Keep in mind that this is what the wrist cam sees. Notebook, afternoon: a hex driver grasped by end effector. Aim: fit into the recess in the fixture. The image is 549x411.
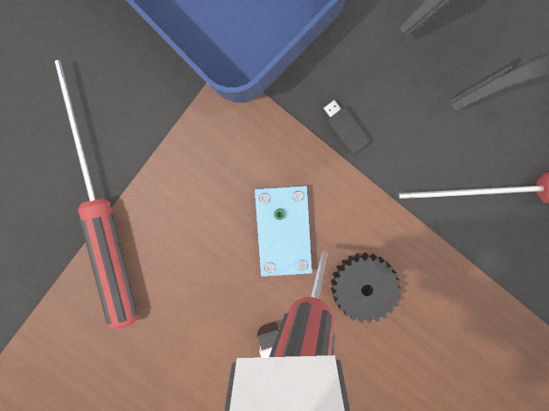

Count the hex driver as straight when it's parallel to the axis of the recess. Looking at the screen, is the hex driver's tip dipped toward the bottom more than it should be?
No
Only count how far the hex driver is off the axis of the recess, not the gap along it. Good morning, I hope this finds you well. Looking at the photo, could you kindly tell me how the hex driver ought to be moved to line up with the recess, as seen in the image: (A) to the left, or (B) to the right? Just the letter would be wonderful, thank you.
A
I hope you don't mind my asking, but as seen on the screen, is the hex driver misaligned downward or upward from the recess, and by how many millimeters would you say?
Downward, 21.7 mm
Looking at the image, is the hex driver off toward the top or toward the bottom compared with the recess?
It's off toward the bottom of the image.
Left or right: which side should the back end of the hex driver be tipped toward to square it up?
Right
